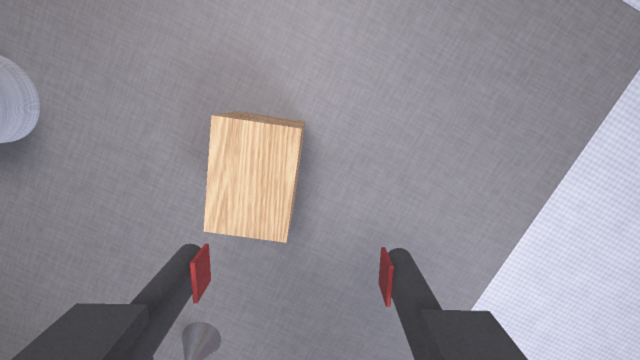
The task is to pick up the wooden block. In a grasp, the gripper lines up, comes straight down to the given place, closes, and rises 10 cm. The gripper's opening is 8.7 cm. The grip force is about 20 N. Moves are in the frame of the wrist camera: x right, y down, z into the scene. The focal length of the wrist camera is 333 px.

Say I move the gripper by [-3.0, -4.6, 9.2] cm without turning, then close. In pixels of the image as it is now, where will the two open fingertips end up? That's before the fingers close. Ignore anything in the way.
[211, 175] and [321, 177]

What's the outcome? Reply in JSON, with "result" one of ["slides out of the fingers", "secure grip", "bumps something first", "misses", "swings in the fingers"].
{"result": "secure grip"}

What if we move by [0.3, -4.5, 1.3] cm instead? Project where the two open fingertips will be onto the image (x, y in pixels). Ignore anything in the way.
[222, 175] and [380, 178]

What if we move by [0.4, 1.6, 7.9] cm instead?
[249, 257] and [365, 259]

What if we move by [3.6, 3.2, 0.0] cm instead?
[280, 325] and [449, 328]

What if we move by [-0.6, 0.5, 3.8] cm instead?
[220, 254] and [358, 257]

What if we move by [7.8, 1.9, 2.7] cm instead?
[355, 282] and [501, 285]

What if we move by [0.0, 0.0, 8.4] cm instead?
[246, 234] and [359, 237]

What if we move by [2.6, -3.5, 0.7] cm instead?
[263, 193] and [425, 197]

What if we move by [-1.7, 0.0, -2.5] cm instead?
[153, 276] and [351, 279]
